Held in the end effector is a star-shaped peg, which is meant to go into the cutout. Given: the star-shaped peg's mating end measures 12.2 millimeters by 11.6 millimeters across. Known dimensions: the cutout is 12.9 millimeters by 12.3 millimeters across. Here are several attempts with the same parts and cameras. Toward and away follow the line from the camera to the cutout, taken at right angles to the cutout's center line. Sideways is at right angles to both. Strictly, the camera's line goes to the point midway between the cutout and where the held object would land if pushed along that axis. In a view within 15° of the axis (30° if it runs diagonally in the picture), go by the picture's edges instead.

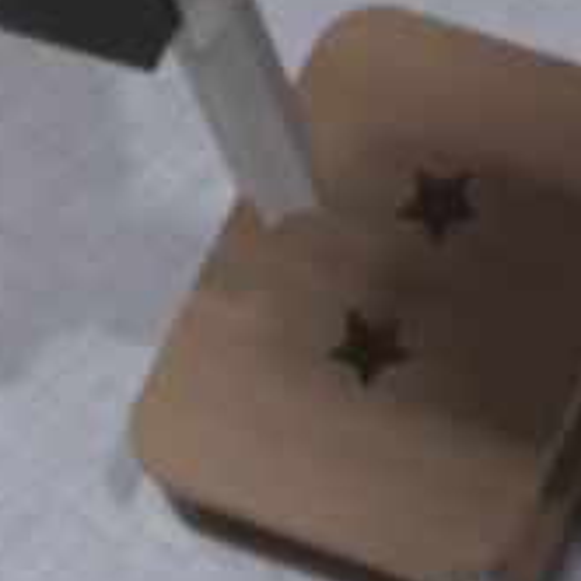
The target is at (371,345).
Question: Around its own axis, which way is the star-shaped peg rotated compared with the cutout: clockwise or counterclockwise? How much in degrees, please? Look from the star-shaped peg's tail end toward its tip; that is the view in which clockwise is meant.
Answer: clockwise, 12°
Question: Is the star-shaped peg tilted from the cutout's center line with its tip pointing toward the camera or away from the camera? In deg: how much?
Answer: toward, 2°
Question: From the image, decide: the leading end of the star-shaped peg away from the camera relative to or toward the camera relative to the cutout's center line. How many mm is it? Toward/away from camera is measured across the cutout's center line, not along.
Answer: away, 11.2 mm
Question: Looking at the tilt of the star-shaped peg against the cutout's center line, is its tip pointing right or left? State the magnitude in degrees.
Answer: left, 2°
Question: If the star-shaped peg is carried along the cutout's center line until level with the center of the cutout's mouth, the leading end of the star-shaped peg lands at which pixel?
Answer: (334,285)

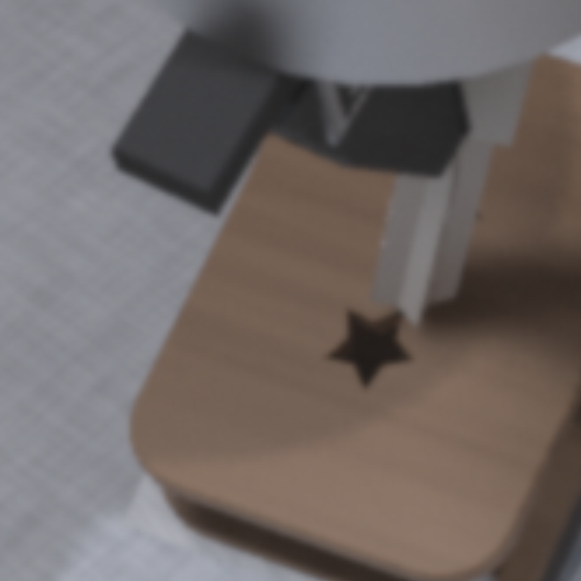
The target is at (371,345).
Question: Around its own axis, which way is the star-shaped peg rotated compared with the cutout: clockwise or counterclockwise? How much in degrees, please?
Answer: counterclockwise, 15°
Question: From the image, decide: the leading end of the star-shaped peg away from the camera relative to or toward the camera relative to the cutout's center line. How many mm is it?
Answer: away, 3.7 mm
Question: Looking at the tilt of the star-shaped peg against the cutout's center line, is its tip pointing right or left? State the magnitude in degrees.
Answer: left, 19°
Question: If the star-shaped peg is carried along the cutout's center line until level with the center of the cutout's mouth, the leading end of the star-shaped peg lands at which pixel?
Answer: (413,297)

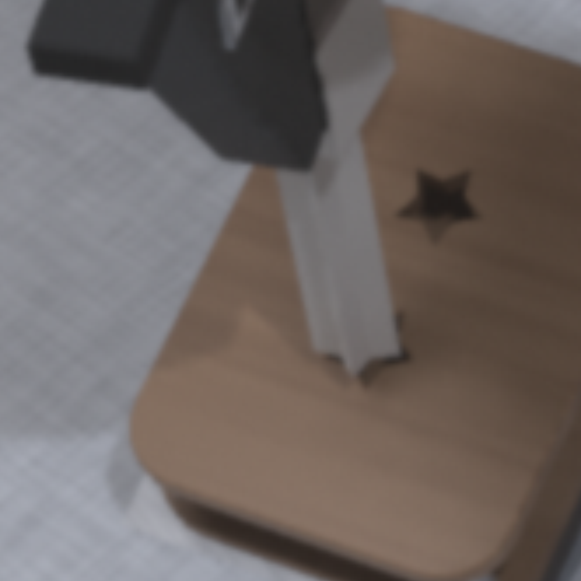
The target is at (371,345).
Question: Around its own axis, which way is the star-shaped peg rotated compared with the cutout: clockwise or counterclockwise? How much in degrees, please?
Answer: counterclockwise, 1°
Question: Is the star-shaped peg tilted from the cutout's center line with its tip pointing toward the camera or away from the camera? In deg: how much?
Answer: toward, 7°
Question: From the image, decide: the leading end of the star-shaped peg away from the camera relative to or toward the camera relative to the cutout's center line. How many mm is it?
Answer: toward, 1.0 mm
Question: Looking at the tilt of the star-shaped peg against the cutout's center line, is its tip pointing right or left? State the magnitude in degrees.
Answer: left, 10°
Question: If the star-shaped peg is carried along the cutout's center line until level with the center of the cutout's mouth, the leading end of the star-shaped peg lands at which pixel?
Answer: (365,354)
